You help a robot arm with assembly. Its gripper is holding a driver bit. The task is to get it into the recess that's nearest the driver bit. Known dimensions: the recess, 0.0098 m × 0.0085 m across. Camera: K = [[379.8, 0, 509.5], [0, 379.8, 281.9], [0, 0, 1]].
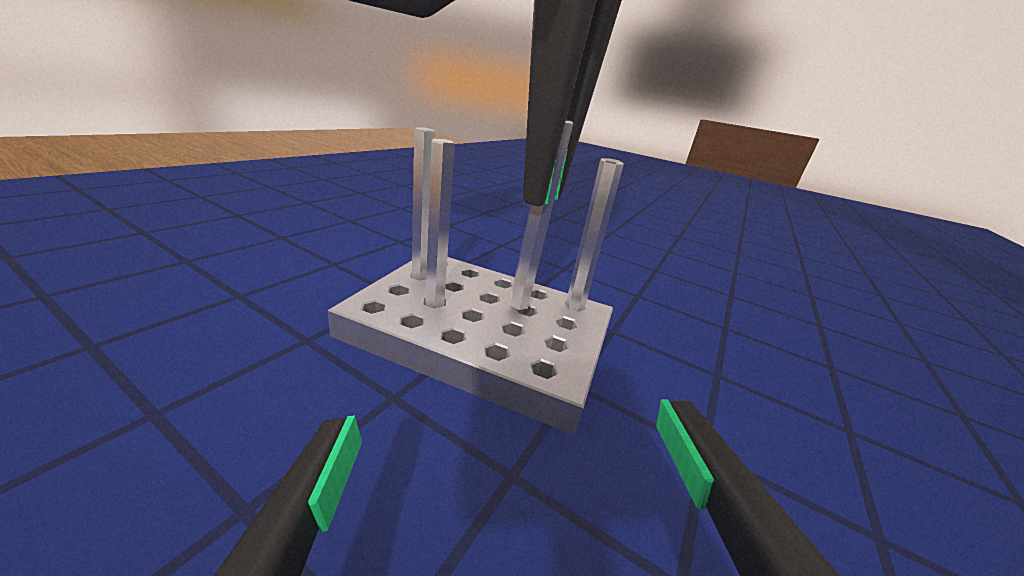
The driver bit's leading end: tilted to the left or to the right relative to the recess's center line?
Left
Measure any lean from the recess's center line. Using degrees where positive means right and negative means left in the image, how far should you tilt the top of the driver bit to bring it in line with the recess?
-3°
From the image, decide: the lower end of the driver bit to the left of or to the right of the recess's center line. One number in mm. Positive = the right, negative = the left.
-4.2
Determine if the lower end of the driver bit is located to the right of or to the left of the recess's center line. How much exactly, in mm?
Left, 4.2 mm
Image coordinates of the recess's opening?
(527, 309)
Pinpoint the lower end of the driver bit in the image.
(518, 305)
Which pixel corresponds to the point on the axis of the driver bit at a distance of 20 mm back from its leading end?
(527, 266)
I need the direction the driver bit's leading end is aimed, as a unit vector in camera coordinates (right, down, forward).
[-0.18, 0.86, 0.49]
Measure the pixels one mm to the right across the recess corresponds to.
2.2
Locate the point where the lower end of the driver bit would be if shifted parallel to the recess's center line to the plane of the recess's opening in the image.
(517, 308)
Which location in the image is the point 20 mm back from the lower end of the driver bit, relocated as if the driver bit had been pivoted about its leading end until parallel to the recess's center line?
(525, 265)
